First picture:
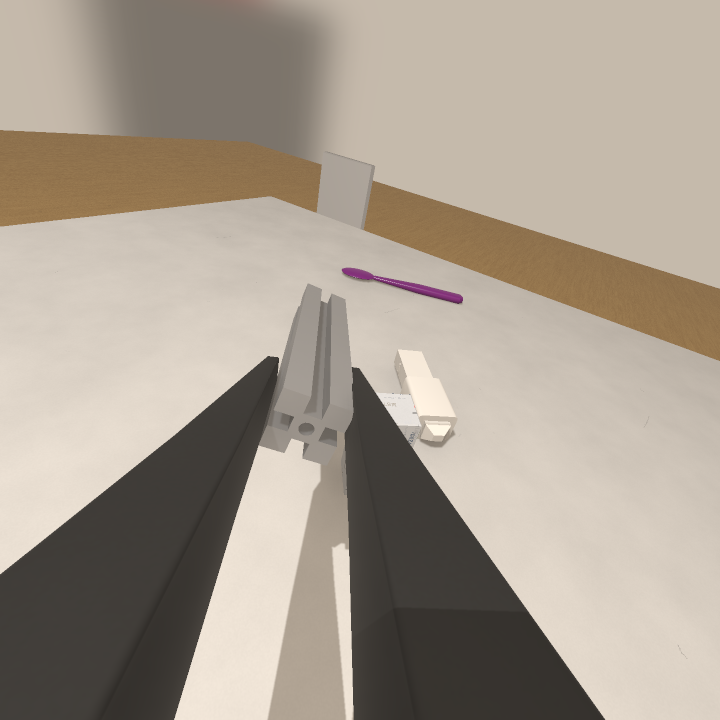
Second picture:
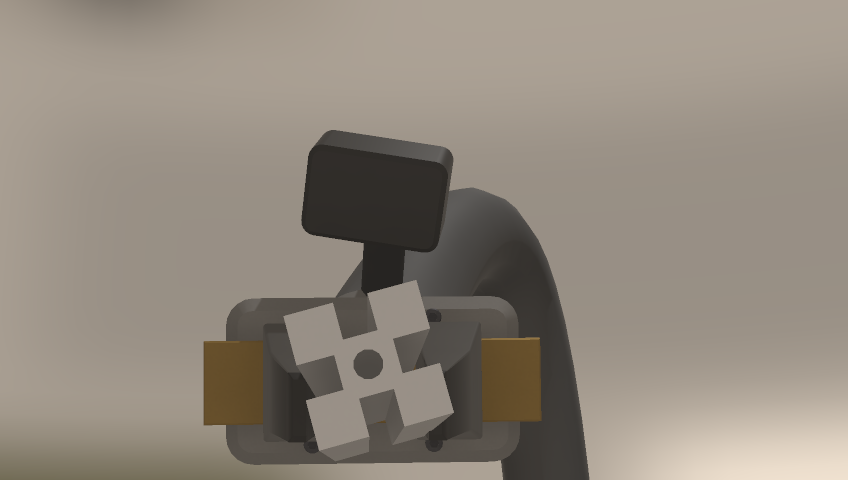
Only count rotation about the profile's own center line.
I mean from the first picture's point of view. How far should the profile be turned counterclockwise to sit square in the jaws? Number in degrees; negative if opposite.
15
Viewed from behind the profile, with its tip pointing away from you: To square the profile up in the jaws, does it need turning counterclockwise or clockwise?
counterclockwise
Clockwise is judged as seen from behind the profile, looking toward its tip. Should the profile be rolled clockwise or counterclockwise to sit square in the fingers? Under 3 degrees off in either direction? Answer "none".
counterclockwise
